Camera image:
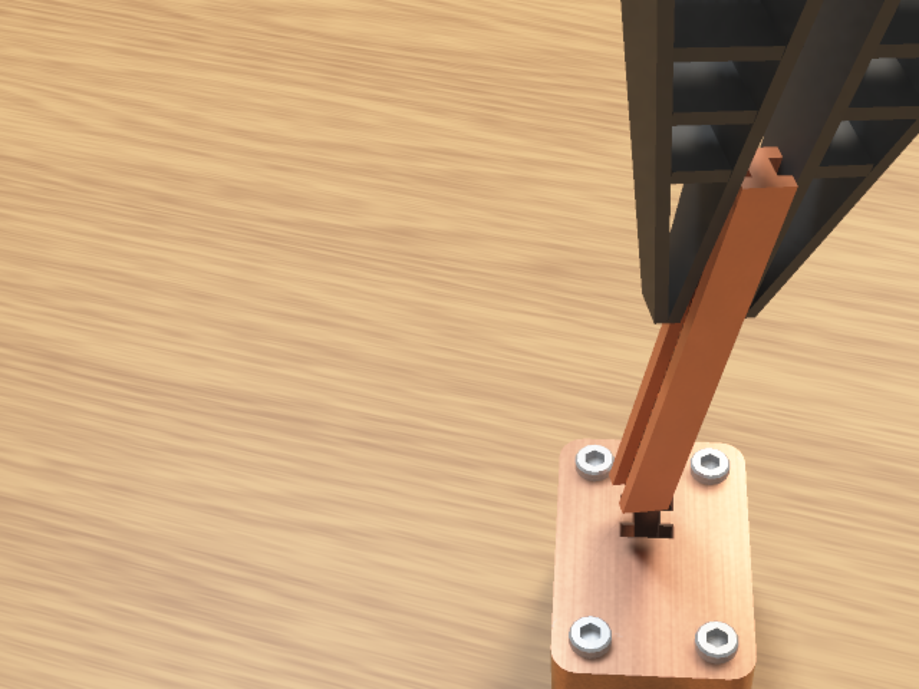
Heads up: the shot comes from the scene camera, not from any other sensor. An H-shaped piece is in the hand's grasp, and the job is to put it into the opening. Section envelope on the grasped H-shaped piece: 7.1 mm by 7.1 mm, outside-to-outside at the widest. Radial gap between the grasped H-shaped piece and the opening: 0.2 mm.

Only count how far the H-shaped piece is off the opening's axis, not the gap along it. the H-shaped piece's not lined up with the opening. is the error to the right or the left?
to the left

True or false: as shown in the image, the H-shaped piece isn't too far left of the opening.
False

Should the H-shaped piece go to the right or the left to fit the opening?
It should go to the right.

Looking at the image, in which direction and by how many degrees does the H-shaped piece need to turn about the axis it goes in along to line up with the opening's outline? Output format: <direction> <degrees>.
clockwise 17.2

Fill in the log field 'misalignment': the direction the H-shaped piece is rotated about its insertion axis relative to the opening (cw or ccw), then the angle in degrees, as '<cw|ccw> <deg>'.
ccw 17.2

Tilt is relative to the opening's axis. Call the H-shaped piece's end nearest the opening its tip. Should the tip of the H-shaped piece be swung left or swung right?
It should be swung right.
